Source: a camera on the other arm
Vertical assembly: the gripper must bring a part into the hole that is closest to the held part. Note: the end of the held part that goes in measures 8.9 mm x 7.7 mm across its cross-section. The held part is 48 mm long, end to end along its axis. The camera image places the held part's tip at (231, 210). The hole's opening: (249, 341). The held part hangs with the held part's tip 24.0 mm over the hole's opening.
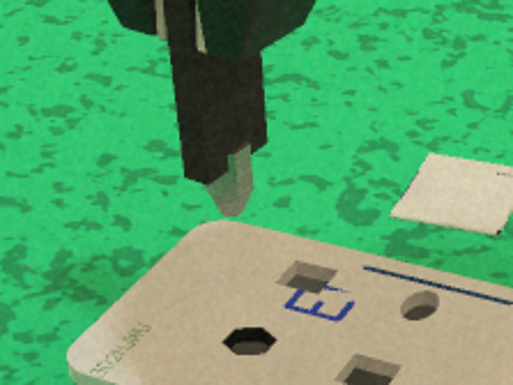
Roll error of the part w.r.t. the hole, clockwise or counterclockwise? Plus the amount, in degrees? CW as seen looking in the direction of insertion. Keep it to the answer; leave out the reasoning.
Clockwise, 9°
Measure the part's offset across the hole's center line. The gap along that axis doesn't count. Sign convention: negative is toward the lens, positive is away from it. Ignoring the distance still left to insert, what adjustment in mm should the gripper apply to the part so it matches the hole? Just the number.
-6
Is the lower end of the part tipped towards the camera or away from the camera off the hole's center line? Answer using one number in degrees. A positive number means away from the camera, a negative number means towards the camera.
1
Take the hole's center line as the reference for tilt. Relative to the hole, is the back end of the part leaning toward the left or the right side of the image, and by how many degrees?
Toward the left side, 2 degrees
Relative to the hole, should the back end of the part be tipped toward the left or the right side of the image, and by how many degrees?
Toward the right side, 2 degrees
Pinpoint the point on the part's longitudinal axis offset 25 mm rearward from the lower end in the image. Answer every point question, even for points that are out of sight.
(218, 74)
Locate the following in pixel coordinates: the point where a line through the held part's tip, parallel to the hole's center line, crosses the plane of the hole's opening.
(237, 325)
